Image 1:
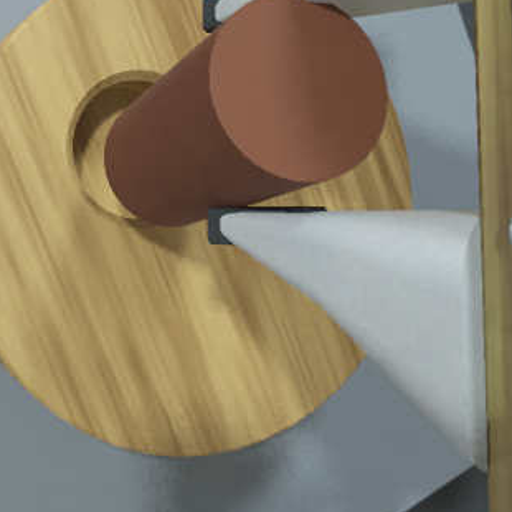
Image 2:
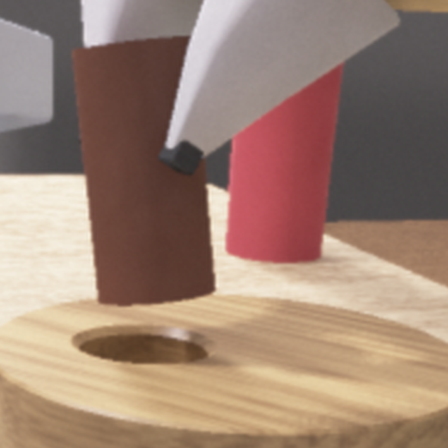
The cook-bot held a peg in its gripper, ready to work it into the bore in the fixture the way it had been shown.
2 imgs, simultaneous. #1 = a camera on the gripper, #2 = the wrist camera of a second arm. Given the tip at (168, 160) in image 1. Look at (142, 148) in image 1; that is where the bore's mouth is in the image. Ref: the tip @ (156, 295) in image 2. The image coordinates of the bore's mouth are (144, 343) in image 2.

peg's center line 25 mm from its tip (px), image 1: (214, 134)
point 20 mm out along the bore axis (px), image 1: (179, 144)
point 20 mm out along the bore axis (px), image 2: (148, 261)
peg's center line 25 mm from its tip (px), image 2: (146, 188)
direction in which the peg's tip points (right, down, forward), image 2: [0.11, 0.97, 0.20]
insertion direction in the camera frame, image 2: [-0.03, 0.95, 0.30]
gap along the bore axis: 12.4 mm
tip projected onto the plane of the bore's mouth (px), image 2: (154, 346)
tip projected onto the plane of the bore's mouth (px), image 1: (146, 162)
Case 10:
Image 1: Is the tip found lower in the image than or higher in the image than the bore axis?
lower
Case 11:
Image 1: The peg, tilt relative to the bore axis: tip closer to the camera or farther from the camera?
farther
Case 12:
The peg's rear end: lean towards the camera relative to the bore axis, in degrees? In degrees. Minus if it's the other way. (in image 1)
3
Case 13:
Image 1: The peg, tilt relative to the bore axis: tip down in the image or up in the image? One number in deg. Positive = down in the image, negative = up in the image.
9
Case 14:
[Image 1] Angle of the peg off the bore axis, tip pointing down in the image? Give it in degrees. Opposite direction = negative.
9
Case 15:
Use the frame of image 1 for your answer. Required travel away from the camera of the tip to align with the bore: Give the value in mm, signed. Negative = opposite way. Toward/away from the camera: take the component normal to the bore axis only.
-0.6
